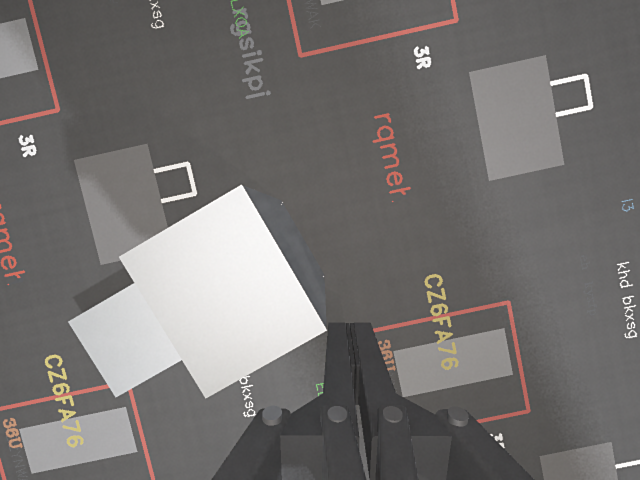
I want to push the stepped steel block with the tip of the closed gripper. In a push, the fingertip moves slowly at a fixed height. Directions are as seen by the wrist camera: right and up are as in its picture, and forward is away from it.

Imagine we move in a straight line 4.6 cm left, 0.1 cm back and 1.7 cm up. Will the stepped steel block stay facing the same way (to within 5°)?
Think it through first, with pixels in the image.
The push goes from (349, 340) to (222, 293).
In the image, it goes mostly left.
The center of mass is at (231, 281). Projected to the push's height, it's at (242, 273).
The push's line passes below the center of mass.
Pushing left, below the center of mass, turns it clockwise.
Answer: No
